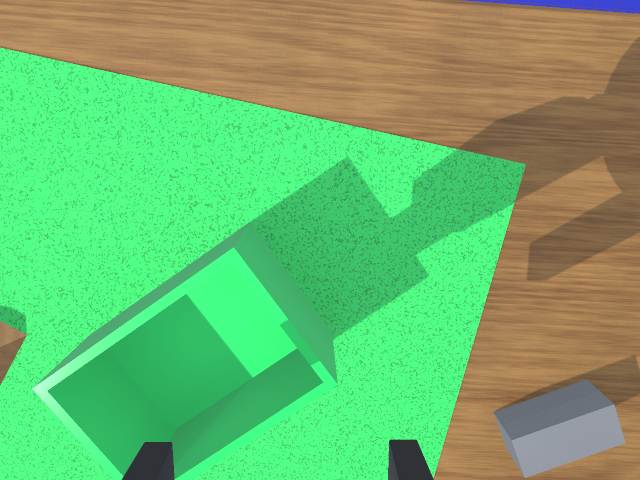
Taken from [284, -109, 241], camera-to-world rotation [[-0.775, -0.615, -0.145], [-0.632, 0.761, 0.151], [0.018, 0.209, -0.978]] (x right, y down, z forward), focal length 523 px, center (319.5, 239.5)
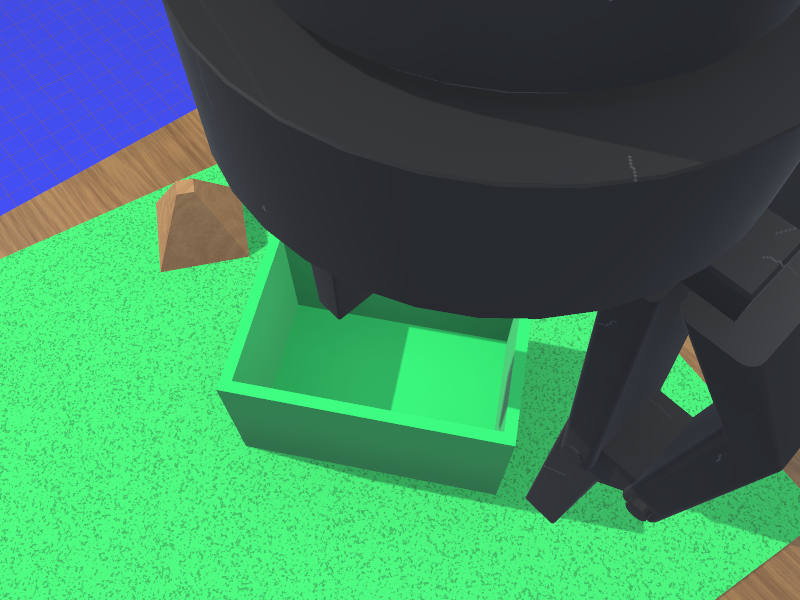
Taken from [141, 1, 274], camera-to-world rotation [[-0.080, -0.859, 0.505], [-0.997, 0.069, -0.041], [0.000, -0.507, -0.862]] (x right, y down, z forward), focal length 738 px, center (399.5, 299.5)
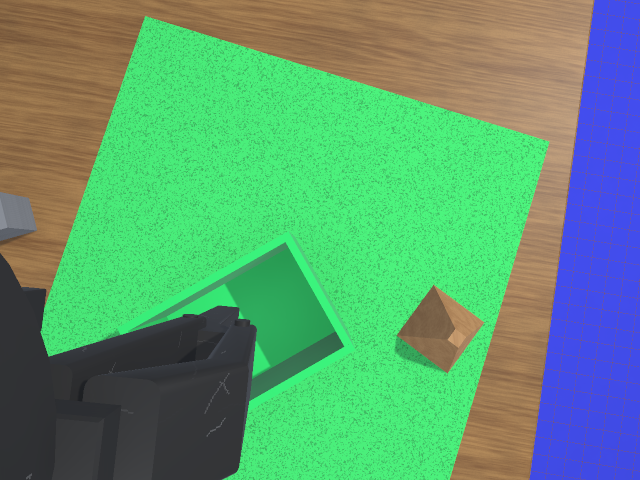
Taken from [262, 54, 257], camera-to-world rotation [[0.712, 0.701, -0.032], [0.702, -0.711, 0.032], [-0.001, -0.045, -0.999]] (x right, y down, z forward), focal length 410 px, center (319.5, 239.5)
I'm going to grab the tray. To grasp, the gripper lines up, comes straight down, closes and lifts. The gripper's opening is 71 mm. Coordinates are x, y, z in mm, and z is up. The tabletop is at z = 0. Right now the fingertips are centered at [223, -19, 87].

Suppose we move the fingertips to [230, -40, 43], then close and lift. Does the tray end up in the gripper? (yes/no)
yes

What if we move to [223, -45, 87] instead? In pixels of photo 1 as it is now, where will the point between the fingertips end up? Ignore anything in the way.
[331, 408]

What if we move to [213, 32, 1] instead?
[243, 439]

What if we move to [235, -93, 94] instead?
[403, 281]

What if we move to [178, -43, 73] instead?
[421, 462]

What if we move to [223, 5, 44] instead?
[251, 440]

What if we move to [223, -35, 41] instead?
[311, 367]
